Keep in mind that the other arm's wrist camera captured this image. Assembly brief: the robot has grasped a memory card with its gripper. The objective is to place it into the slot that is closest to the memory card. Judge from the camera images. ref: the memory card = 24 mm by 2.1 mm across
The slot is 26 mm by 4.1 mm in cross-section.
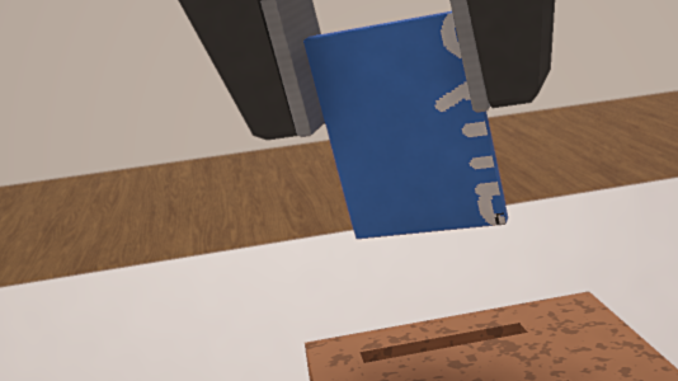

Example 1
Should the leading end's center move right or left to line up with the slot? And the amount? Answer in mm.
Right, 0.4 mm
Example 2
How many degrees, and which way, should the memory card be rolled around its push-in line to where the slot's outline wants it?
28.7° counterclockwise.
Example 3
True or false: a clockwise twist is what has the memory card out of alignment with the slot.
True
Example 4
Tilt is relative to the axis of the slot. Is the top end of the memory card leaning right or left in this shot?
Left.
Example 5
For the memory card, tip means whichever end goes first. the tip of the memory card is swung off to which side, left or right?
right
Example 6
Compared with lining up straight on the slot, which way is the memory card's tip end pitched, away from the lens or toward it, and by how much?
Away from the lens, 4.0°
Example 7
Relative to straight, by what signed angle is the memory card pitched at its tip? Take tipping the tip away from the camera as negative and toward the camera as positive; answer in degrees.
-4.0°
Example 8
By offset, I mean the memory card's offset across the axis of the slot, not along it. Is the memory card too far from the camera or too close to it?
Too far from the camera, by 1.4 mm.
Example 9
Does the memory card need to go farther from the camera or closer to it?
Closer to the camera, by 1.4 mm.
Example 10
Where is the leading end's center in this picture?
(430, 229)
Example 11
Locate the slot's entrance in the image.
(444, 342)
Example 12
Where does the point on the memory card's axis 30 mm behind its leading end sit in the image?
(385, 38)
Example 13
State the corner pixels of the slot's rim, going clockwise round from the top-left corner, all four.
(359, 352), (519, 322), (528, 332), (363, 363)
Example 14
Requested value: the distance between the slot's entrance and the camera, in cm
14.5 cm
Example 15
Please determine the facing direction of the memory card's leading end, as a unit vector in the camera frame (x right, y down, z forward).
[0.22, 0.93, 0.31]
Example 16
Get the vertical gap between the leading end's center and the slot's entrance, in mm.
18.0 mm
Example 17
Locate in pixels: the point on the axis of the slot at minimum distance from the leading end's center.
(433, 232)
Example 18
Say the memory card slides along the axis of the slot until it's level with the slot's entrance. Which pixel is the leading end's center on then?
(441, 338)
